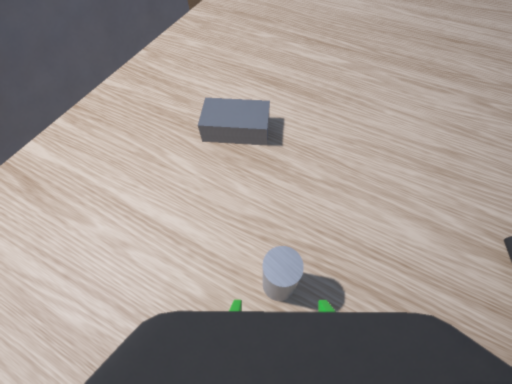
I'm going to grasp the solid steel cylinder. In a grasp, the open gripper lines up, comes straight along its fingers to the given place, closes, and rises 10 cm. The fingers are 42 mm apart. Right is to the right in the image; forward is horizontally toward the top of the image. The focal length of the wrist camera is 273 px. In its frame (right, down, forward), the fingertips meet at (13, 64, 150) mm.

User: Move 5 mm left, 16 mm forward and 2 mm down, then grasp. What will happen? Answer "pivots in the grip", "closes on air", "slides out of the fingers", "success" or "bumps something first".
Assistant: success

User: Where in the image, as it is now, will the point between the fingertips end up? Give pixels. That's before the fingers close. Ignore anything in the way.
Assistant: (269, 279)

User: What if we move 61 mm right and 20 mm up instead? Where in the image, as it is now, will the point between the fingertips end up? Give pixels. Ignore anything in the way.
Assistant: (407, 303)
